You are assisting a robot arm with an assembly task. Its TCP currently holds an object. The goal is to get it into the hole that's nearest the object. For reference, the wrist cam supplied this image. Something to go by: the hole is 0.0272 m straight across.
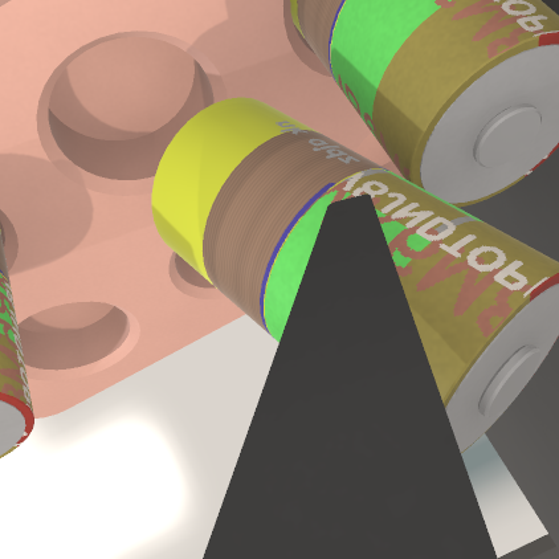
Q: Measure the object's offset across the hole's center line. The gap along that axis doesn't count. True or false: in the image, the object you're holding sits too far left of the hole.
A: False

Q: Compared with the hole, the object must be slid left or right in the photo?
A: Left

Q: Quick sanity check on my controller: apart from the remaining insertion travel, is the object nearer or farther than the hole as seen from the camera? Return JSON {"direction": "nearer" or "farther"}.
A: {"direction": "farther"}

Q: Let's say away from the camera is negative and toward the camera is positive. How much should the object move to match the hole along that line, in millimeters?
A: +2 mm

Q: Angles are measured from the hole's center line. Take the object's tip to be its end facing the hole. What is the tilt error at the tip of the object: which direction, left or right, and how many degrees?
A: Left, 21°

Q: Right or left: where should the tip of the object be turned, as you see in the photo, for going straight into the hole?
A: right

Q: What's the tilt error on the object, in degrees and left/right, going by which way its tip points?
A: 21° left

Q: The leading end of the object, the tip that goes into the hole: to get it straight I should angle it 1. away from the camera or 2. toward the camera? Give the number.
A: 2

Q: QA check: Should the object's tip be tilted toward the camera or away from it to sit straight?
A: The tip should be tilted 6° toward the camera.

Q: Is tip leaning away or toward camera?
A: away
